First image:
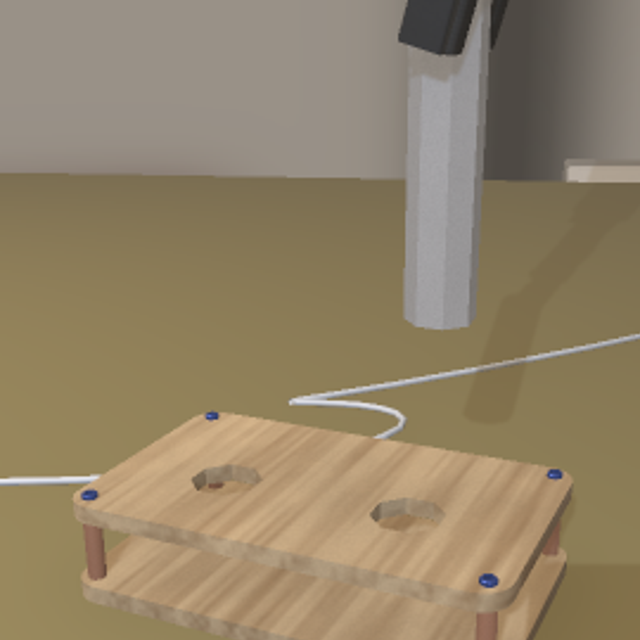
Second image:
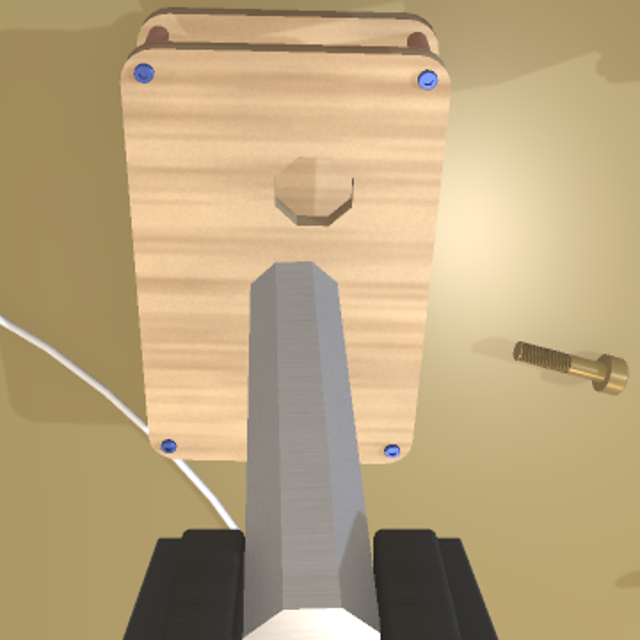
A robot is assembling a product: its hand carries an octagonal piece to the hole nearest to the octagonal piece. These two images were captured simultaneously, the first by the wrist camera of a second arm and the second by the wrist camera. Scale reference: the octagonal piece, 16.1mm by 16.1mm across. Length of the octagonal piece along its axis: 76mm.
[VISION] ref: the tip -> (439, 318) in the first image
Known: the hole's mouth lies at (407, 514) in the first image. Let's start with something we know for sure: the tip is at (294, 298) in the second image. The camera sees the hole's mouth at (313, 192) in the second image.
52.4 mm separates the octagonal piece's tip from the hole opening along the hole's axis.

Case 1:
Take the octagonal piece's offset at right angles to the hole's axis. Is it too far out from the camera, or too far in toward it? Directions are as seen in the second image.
Too far in toward the camera, 6 mm.

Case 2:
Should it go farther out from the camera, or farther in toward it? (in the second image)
Farther out from the camera, 6 mm.

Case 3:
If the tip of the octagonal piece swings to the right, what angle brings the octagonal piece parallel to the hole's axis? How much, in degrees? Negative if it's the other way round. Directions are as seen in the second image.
2

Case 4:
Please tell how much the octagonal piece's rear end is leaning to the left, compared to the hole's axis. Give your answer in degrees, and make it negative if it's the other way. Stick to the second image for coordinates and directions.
-2

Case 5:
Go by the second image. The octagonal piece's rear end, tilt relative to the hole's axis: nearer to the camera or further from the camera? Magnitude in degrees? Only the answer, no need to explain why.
Nearer, 1°
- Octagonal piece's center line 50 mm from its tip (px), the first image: (447, 105)
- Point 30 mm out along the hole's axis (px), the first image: (409, 406)
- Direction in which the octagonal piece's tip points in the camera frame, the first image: [0.00, 0.92, 0.39]
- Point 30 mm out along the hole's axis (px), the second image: (314, 260)
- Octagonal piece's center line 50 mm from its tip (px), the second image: (304, 494)
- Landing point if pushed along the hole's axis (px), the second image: (297, 169)
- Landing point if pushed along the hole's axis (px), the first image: (434, 512)
